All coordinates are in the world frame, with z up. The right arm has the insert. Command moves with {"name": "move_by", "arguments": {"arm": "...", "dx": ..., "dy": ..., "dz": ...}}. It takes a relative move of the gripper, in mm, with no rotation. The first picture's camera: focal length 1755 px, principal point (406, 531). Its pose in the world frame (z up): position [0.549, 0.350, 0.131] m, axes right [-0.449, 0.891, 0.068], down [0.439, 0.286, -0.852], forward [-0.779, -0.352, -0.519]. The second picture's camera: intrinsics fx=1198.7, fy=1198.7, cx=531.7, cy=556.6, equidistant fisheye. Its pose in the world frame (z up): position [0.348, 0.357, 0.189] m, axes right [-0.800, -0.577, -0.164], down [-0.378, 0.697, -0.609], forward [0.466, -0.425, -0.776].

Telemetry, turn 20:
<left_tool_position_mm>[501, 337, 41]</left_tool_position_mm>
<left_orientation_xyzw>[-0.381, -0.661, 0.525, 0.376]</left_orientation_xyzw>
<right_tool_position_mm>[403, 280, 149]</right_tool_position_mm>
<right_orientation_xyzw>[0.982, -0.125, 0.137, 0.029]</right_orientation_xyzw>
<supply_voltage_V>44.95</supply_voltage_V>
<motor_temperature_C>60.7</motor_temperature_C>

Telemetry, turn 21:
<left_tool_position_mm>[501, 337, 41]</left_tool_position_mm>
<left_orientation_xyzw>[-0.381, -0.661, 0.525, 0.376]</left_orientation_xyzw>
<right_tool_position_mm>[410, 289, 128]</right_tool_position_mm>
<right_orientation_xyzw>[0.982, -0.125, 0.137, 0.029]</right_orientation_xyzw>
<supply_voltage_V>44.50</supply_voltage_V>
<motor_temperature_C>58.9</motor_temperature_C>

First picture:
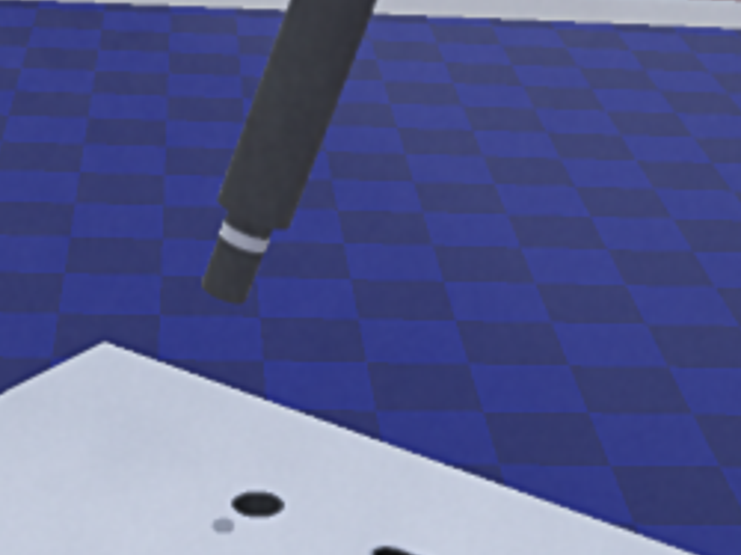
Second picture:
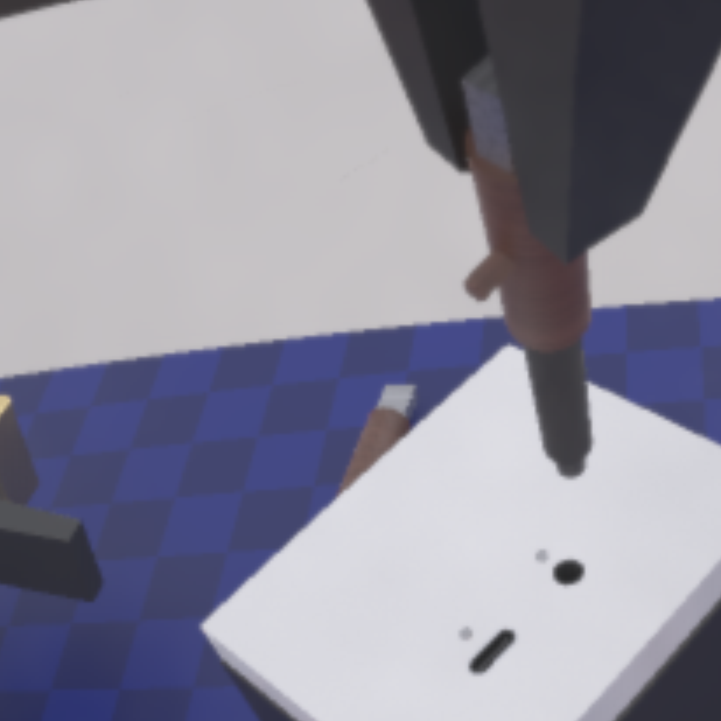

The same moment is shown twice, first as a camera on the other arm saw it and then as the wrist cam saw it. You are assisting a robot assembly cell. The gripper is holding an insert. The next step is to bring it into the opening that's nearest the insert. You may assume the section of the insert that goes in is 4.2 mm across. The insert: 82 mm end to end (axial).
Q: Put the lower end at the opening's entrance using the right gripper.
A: {"name": "move_by", "arguments": {"arm": "right", "dx": 1, "dy": 5, "dz": -20}}
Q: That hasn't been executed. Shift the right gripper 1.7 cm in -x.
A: {"name": "move_by", "arguments": {"arm": "right", "dx": -17, "dy": 0, "dz": 0}}
